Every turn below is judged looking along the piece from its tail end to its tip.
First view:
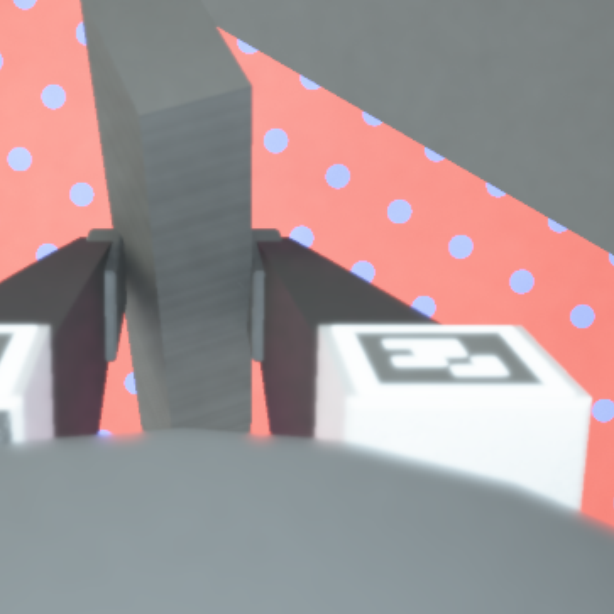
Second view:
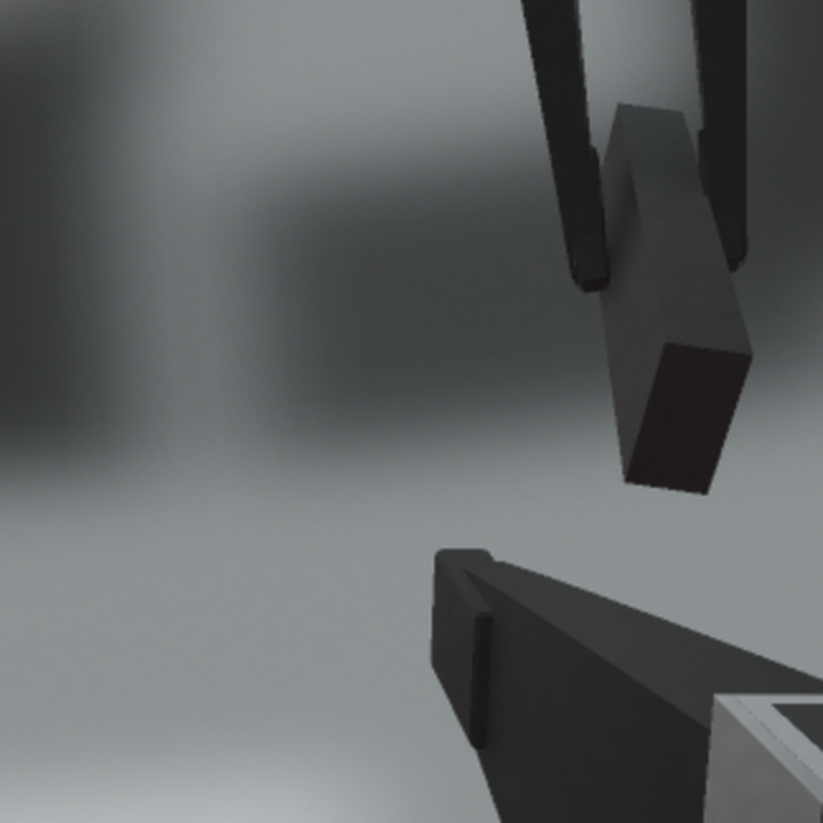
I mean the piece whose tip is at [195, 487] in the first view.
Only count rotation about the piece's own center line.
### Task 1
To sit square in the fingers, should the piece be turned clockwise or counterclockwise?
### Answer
Clockwise
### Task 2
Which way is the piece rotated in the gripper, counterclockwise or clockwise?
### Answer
Counterclockwise
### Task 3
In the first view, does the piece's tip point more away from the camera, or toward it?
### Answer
Away
